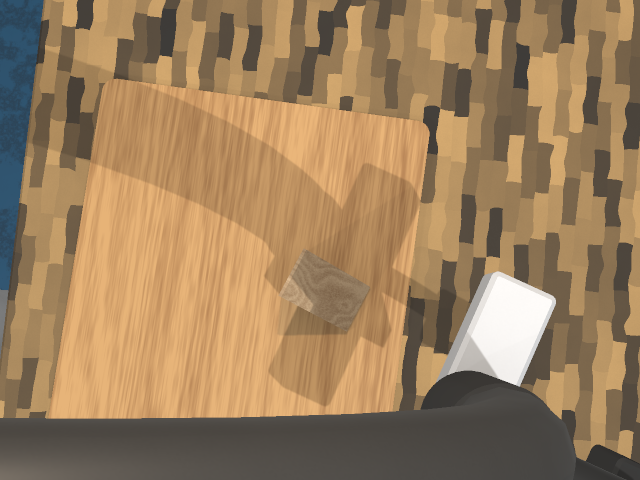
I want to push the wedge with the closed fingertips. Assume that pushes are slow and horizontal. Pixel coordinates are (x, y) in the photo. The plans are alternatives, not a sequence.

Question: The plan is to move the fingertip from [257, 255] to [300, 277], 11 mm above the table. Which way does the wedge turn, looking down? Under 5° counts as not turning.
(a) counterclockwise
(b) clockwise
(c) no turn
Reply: c

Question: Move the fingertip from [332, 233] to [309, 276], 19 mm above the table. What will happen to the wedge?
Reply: It slides, and turns counterclockwise by about 25° (seen from above).

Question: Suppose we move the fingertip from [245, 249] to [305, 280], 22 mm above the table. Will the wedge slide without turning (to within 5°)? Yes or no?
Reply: Yes
